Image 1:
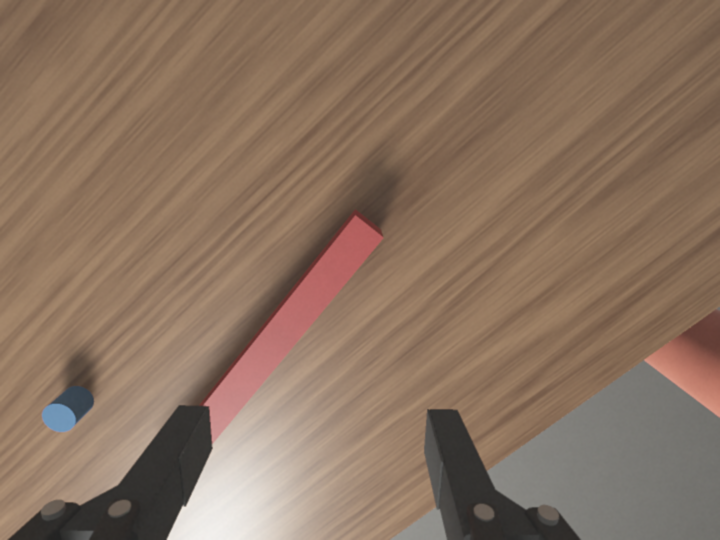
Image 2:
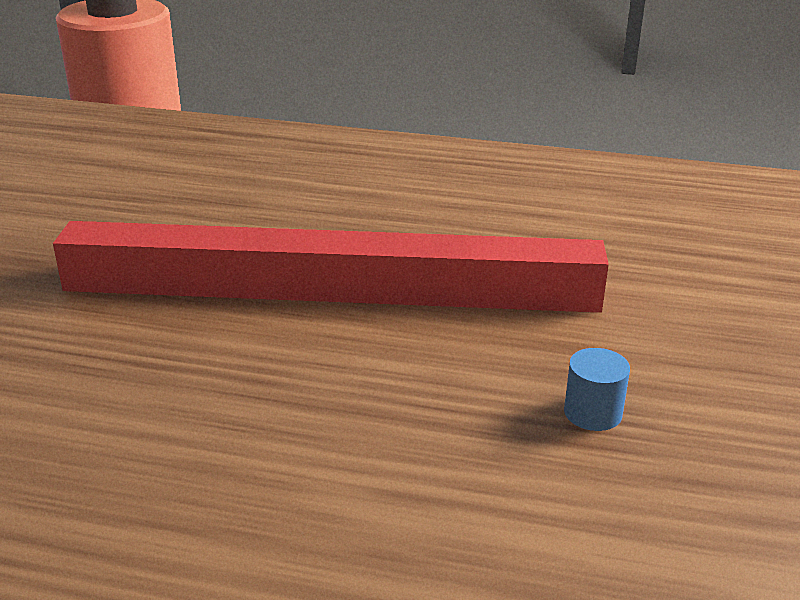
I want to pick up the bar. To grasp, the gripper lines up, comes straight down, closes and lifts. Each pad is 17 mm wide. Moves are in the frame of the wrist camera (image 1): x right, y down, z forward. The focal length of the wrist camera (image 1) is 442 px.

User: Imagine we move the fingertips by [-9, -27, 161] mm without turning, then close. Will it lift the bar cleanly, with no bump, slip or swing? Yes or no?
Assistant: No

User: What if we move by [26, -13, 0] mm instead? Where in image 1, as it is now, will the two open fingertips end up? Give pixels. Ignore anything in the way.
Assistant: [289, 388] and [502, 391]

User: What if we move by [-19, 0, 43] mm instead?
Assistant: [199, 392] and [366, 394]
